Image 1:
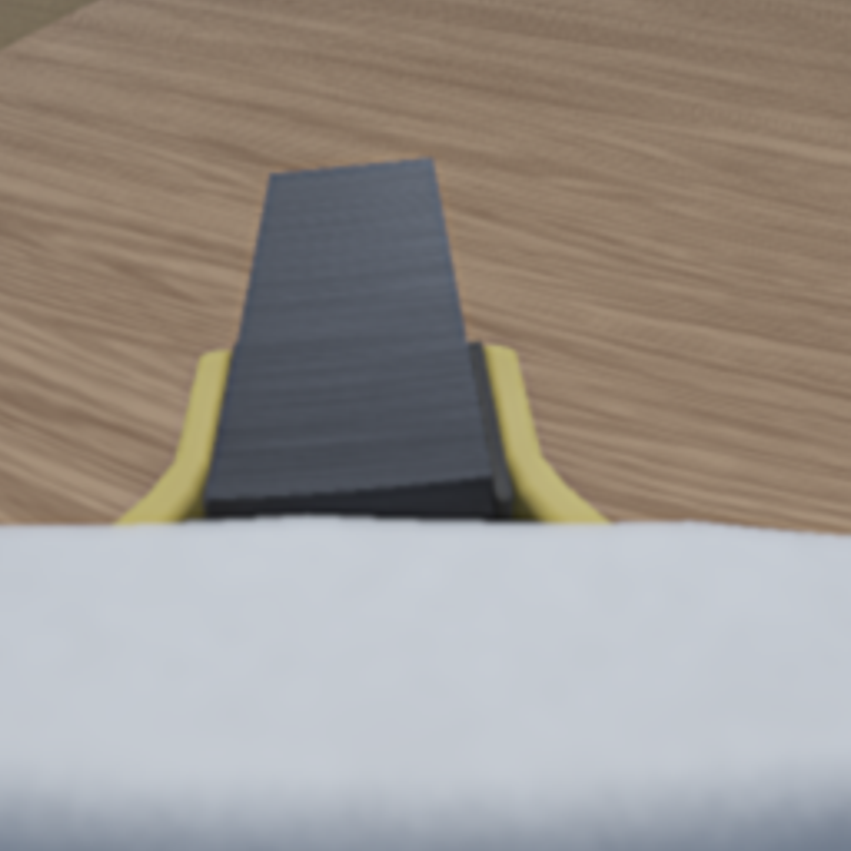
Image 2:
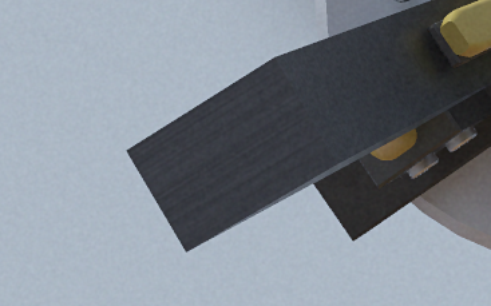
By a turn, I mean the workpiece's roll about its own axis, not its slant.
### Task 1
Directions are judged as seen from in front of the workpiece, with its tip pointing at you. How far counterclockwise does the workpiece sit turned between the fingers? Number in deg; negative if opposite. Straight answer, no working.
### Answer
-5
